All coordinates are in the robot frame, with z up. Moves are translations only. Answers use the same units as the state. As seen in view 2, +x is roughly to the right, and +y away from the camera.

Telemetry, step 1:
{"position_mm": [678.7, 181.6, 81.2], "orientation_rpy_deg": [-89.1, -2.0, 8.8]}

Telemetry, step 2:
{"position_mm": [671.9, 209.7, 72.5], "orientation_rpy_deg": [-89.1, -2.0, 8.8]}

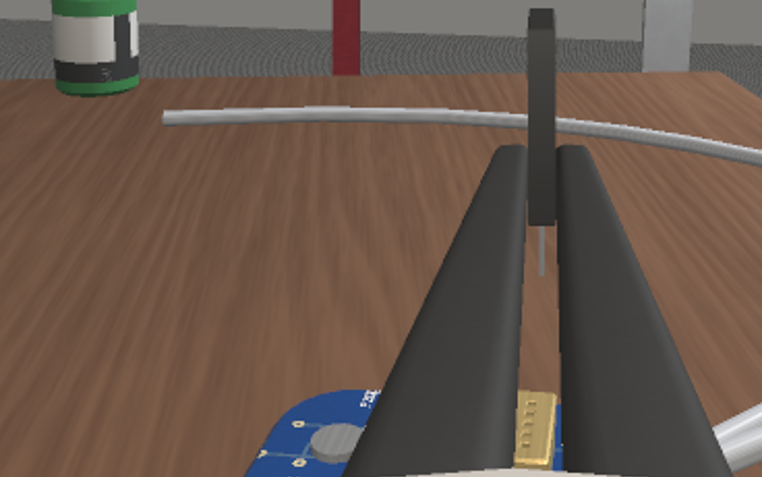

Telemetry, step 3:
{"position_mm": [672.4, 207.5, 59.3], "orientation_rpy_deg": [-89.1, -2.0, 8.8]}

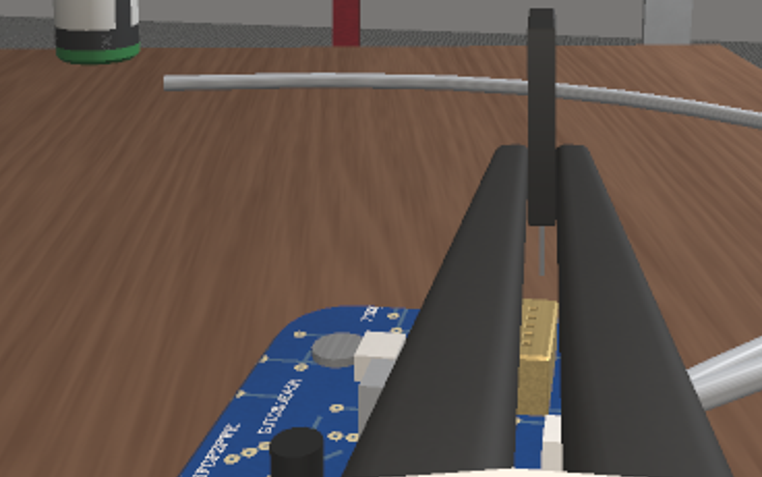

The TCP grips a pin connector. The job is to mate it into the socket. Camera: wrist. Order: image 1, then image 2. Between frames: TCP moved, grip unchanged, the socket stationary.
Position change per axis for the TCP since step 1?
[-6.3, 25.9, -21.9]

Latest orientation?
[-89.1, -2.0, 8.8]
